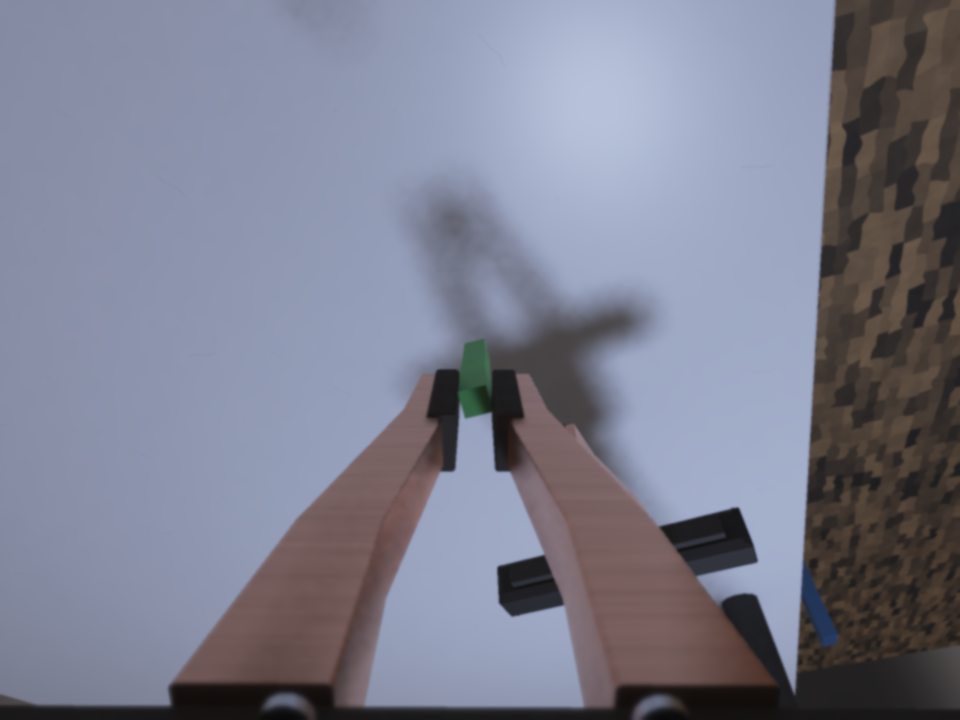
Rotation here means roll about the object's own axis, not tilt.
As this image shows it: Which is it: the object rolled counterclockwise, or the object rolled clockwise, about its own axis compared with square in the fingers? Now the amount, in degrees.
counterclockwise, 15°
